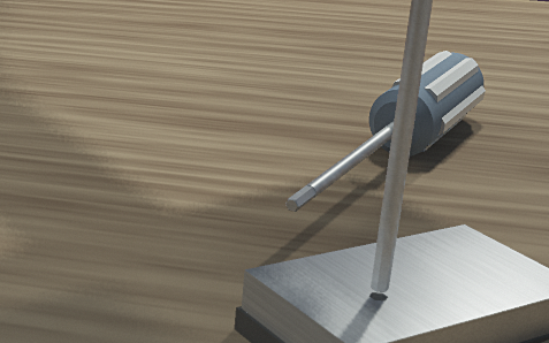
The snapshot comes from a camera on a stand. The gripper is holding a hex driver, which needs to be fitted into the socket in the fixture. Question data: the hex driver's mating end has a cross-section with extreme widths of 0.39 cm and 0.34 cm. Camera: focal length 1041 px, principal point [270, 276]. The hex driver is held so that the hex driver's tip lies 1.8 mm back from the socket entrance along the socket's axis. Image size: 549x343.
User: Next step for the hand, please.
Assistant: It's lined up and straight, so slide it straight in.
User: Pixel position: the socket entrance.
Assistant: [378, 296]
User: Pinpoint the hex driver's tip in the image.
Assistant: [379, 288]
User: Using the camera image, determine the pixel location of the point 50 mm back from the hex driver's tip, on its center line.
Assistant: [414, 53]
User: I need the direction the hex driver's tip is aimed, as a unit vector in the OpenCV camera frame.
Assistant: [-0.09, 0.90, 0.43]
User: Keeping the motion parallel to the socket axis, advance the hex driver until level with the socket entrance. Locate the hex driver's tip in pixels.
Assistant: [378, 296]
